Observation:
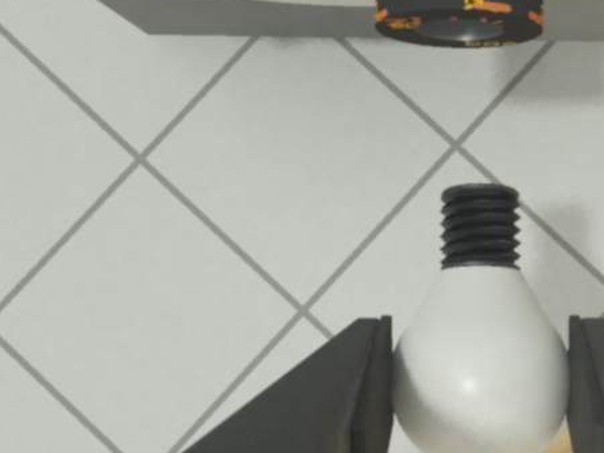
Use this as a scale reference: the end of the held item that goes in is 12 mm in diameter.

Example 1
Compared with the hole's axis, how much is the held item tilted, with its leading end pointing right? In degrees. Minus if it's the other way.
-1

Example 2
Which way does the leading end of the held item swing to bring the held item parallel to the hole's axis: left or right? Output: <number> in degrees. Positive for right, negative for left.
1

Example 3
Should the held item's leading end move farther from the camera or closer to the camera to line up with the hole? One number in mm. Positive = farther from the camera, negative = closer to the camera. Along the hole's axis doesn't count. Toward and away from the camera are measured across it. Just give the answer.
-6.7

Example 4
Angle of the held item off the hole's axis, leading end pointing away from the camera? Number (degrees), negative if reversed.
9

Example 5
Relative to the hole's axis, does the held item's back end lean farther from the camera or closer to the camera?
Closer

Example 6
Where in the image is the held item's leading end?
(480, 192)

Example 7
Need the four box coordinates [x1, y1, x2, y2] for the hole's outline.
[414, 19, 503, 40]

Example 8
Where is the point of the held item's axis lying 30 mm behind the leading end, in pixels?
(480, 400)

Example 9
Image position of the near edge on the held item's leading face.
(480, 182)

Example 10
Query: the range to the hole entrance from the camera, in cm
14.0 cm

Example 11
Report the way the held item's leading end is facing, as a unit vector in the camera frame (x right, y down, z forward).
[0.00, -0.97, 0.23]

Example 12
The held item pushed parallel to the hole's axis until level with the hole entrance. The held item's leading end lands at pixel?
(482, 41)
